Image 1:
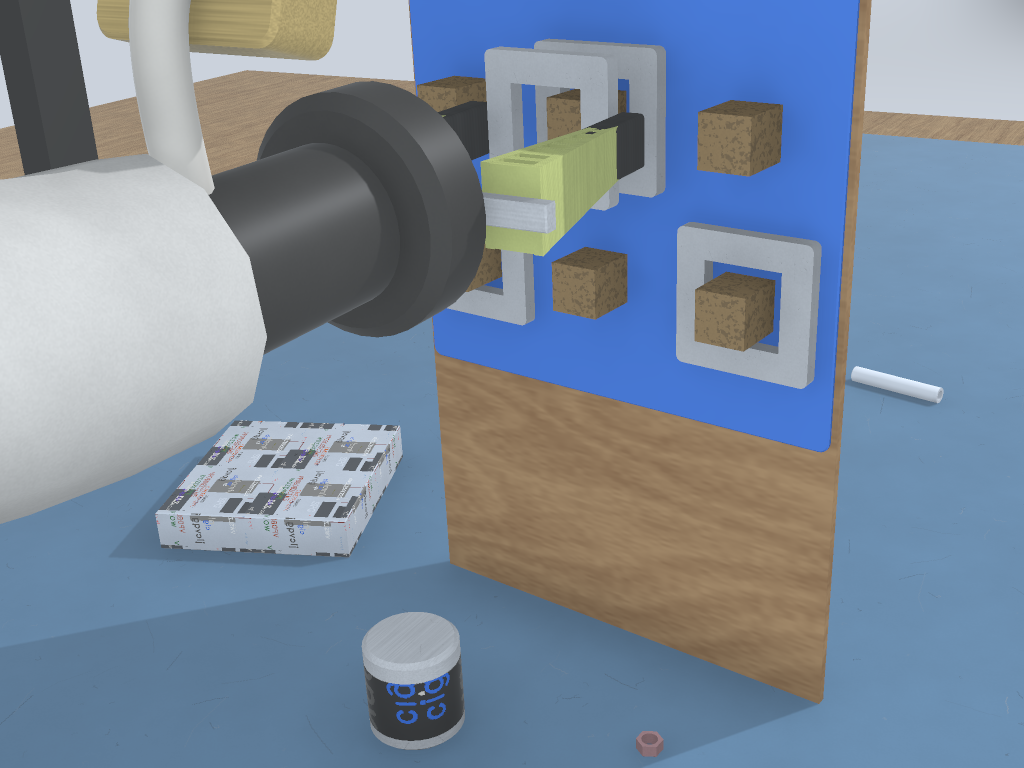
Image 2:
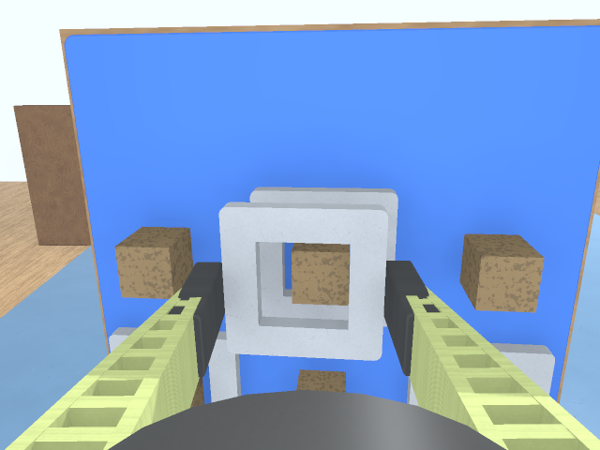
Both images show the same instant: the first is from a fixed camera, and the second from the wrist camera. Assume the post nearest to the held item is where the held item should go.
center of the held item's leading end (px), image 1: (556, 125)
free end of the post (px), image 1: (569, 127)
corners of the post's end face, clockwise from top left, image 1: (546, 97), (591, 101), (592, 156), (548, 151)
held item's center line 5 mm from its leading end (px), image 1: (548, 128)
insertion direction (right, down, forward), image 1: [0.61, -0.34, 0.72]
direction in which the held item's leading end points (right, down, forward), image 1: [0.61, -0.34, 0.72]
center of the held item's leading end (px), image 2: (304, 278)
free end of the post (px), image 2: (320, 278)
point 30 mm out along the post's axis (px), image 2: (314, 320)
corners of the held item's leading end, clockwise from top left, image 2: (223, 201), (387, 204), (380, 350), (232, 343)
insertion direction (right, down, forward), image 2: [0.09, -0.29, 0.95]
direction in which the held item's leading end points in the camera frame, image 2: [0.10, -0.29, 0.95]
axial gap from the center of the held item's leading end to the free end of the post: 0.3 mm
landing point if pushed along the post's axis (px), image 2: (304, 278)
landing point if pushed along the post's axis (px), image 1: (557, 125)
